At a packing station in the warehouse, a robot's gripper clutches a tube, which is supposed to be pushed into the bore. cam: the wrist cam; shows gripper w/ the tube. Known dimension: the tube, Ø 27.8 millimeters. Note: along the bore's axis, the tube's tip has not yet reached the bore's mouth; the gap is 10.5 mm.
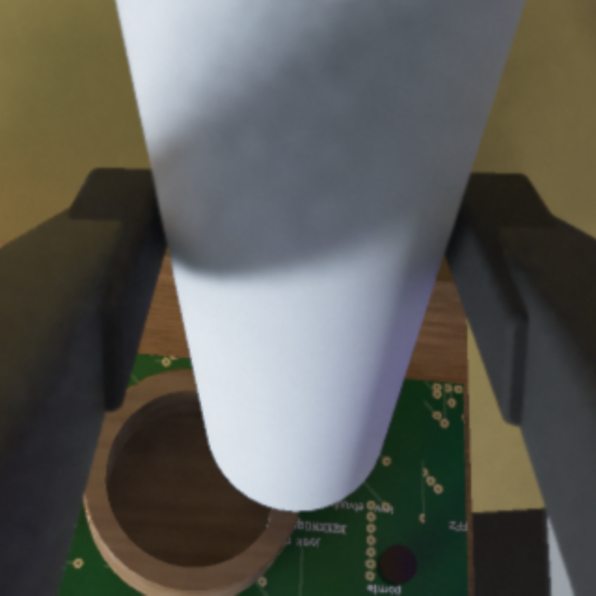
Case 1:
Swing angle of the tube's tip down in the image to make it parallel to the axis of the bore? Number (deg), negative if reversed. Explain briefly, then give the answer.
Tip at [294, 420]
50 mm back along its center line: [299, 312]
If it were straight, that would be at [342, 314]
The difference has a component of 2.9 px up in the image
At about 7.96 px/mm, that's 2.9 / 7.96 = 0.4 mm
Its back end leans asin(0.4 / 50) = 0° that way
So: 0

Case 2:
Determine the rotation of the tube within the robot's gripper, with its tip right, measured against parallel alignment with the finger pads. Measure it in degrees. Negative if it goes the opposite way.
0

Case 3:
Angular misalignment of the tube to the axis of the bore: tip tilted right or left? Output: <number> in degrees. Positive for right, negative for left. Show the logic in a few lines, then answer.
Tip at [294, 420]
50 mm back along its center line: [299, 312]
If it were straight, that would be at [342, 314]
The difference has a component of 42.4 px left
At about 8.33 px/mm, that's 42.4 / 8.33 = 5.1 mm
Its back end leans asin(5.1 / 50) = 6° that way, so its tip points right
So: 6

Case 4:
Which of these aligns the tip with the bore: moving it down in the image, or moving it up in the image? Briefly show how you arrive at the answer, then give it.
Tip at [294, 420], bore at [192, 476]
Gap along the axis ≈ 10.5 mm
Pushed straight in, it lands at [287, 436]
Its miss has a component of 40.0 px up in the image
Scale that way ≈ 6.16 px/mm
Offset = 40.0 / 6.16 = 6.5 mm
So: down

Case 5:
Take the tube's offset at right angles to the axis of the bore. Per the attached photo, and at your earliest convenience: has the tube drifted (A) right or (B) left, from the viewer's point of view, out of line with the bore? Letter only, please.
A
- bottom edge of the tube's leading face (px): [299, 510]
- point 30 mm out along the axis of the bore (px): [201, 430]
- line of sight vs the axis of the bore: 12 degrees
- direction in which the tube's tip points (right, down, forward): [0.09, 0.46, 0.88]
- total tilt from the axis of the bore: 6 degrees
